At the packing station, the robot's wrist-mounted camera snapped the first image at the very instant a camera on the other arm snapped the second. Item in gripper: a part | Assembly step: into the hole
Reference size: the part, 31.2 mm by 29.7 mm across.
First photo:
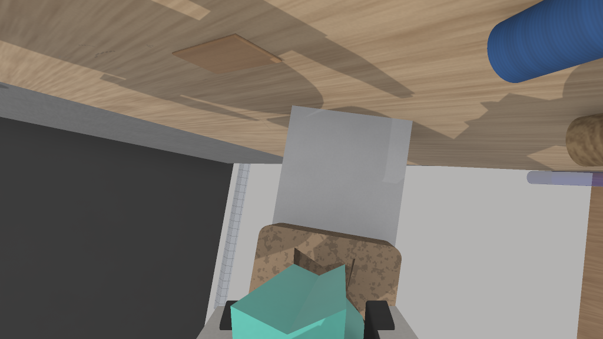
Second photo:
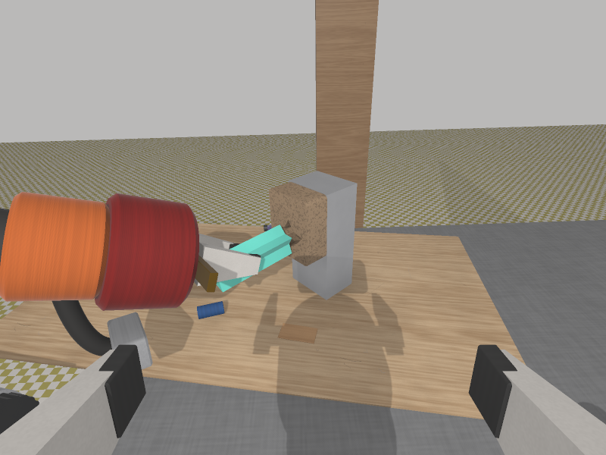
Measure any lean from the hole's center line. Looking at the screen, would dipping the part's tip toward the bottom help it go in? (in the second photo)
Yes
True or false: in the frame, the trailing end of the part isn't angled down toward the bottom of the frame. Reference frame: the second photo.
False
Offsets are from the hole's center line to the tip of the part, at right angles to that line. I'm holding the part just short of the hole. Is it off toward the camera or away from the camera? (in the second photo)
It's off away from the camera.
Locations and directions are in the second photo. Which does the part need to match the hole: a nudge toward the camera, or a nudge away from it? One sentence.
It needs a nudge toward the camera.
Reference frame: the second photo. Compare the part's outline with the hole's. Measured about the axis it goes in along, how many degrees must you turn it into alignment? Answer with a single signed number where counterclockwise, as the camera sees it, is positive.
-10 degrees
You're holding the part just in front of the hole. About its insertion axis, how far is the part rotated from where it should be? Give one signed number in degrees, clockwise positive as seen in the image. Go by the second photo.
-10°
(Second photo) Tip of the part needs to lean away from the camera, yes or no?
Yes
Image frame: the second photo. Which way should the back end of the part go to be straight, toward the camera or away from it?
Toward the camera, by 2°.
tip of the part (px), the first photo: (319, 300)
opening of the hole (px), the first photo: (317, 295)
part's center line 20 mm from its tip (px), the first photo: (315, 312)
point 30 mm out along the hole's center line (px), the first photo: (310, 318)
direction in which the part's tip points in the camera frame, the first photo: [0.11, 0.16, 0.98]
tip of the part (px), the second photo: (283, 239)
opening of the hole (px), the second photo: (289, 237)
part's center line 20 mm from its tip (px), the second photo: (267, 247)
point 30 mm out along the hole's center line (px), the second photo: (265, 248)
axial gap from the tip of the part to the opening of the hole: 7 mm
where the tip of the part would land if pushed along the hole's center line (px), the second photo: (288, 237)
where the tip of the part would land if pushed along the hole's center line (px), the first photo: (320, 296)
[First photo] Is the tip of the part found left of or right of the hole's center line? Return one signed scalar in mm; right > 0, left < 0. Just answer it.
+1
